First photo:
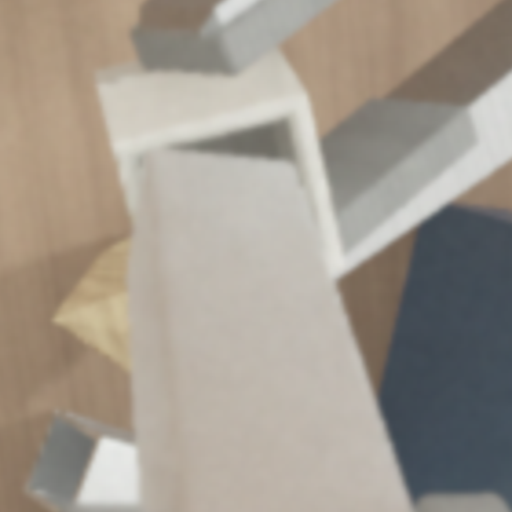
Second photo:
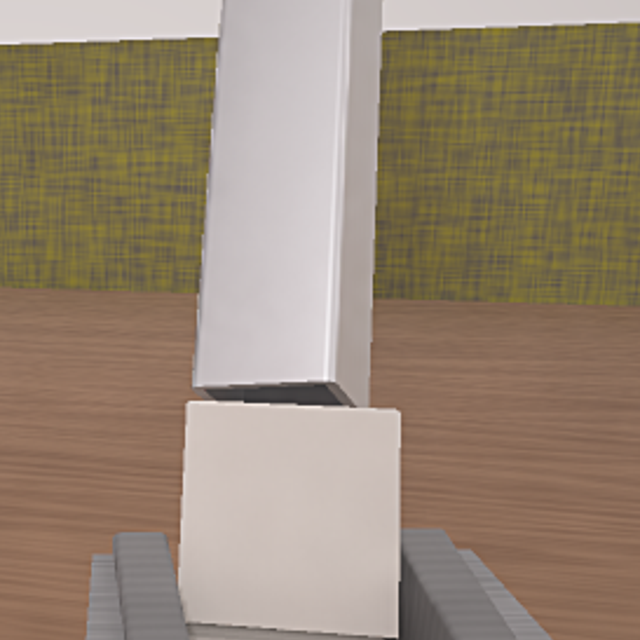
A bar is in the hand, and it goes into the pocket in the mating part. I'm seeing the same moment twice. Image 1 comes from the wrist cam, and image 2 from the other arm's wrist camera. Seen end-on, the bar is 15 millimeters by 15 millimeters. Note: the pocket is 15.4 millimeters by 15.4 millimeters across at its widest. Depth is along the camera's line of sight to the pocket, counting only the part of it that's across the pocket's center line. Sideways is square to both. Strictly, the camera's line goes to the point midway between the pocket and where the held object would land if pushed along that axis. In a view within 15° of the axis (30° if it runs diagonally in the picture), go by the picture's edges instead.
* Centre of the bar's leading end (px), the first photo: x=209, y=226
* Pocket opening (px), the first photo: x=229, y=208
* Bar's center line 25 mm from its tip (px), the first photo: x=227, y=322
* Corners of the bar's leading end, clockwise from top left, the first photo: x=144, y=147, x=297, y=163, x=273, y=303, x=125, y=286
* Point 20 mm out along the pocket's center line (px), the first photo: x=260, y=283
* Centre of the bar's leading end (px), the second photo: x=281, y=405
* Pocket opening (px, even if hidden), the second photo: x=284, y=425
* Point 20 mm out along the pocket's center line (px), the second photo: x=289, y=241
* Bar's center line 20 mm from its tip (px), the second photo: x=290, y=231
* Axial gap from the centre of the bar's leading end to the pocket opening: 2.7 mm
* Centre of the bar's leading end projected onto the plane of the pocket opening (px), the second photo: x=280, y=429
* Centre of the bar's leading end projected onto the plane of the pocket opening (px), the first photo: x=206, y=217

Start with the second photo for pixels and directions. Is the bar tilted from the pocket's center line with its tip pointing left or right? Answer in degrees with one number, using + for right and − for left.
-1

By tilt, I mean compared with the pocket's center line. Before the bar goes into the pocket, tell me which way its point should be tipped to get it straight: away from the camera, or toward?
Away

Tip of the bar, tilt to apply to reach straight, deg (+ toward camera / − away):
-4°

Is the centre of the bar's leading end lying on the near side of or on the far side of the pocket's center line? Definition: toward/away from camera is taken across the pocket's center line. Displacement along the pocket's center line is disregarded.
Far side

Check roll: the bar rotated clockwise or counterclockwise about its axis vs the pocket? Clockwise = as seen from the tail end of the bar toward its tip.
Clockwise

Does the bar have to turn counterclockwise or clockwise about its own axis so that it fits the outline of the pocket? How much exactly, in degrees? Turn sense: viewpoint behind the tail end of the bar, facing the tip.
21° counterclockwise

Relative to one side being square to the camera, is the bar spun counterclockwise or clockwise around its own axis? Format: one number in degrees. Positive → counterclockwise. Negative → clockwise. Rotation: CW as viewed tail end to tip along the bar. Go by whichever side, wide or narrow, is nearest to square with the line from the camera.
-18

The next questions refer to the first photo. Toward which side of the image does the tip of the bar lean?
Right

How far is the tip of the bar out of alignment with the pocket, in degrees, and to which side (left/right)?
3 degrees, right

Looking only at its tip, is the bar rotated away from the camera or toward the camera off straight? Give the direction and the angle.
Away from the camera, 2°

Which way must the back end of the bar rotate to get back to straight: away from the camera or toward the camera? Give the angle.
Away from the camera, 2°
